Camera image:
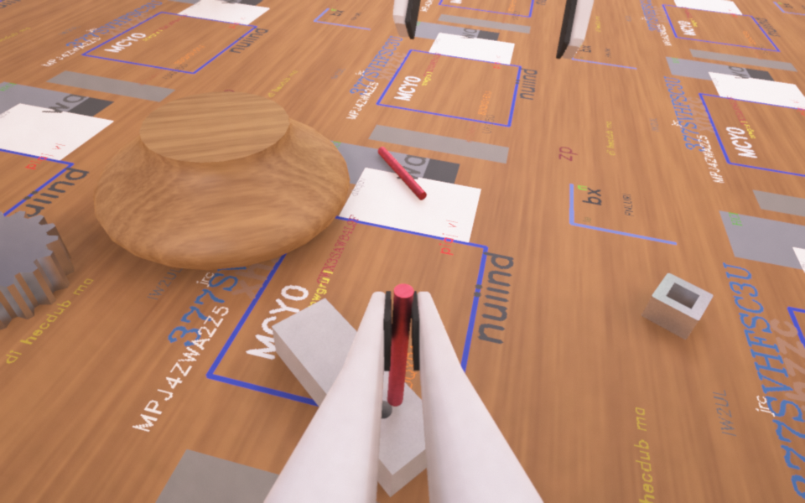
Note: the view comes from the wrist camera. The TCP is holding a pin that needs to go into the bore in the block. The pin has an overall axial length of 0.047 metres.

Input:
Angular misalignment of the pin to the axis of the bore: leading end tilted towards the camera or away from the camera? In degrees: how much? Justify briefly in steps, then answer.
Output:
Leading end at (395, 399)
30 mm back along its center line: (400, 335)
If it were straight, that would be at (400, 338)
The difference has a component of 2.8 px away from the camera
At about 2.93 px/mm, that's 2.8 / 2.93 = 1.0 mm
Its back end leans asin(1.0 / 30) = 2° that way, so its leading end points towards the camera
Answer: Towards, 2°

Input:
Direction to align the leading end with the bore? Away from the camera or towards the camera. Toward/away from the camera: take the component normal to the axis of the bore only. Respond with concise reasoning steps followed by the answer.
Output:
Leading end at (395, 399), bore at (382, 409)
Gap along the axis ≈ 2.5 mm
Pushed straight in, it lands at (394, 404)
Its miss has a component of 6.4 px away from the camera
Scale that way ≈ 2.88 px/mm
Offset = 6.4 / 2.88 = 2.2 mm
Answer: Towards
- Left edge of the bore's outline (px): (371, 408)
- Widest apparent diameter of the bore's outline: 21 px
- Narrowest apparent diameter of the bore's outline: 18 px
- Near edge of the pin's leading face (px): (394, 406)
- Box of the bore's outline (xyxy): [371, 400, 392, 418]
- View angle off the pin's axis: 34°
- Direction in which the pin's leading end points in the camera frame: [-0.06, 0.76, 0.65]
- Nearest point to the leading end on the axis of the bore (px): (382, 405)
